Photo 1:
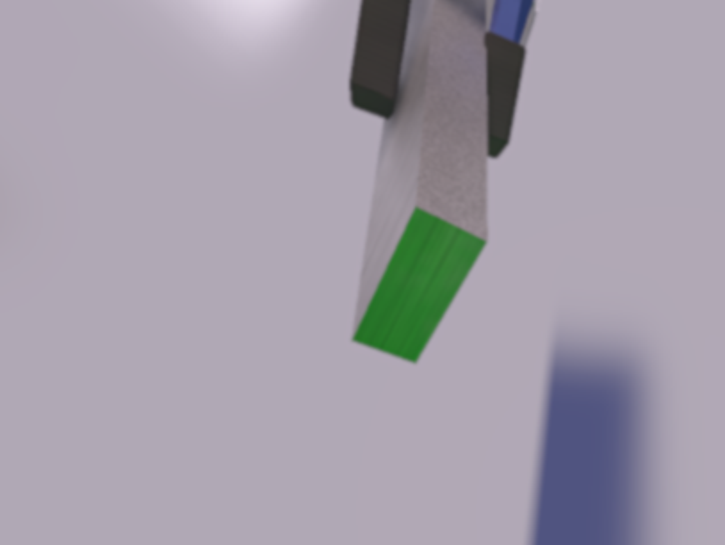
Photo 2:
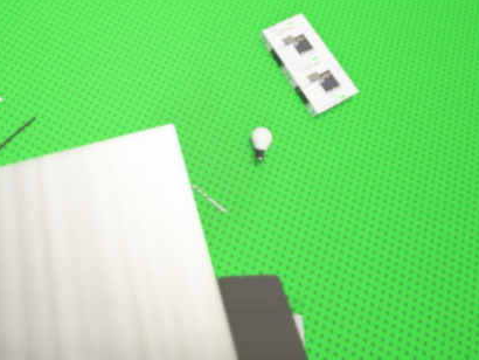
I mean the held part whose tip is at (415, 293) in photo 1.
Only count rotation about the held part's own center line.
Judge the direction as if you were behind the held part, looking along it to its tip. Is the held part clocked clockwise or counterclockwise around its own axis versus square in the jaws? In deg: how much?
Counterclockwise, 11 deg
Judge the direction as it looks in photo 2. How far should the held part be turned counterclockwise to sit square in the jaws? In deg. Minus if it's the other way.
-11
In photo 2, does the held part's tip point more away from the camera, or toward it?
Away
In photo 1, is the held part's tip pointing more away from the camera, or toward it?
Toward
